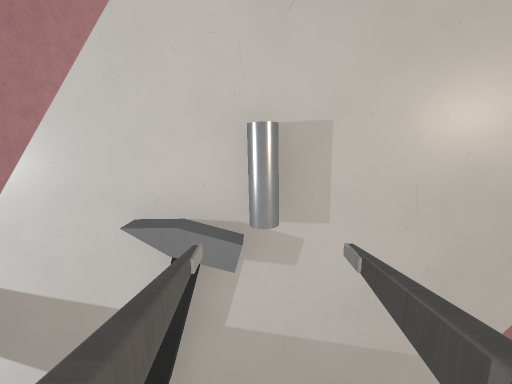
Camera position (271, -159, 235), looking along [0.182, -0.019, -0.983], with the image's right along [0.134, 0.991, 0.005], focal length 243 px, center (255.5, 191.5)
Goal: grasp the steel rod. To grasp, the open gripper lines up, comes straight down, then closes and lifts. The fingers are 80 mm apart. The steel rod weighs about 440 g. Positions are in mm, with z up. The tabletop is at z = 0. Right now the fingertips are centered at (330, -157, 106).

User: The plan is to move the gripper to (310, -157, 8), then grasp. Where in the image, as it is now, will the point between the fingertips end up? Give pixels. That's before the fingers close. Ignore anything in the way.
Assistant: (262, 187)

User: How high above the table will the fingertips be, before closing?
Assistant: 8 mm

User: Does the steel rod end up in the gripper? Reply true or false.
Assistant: true
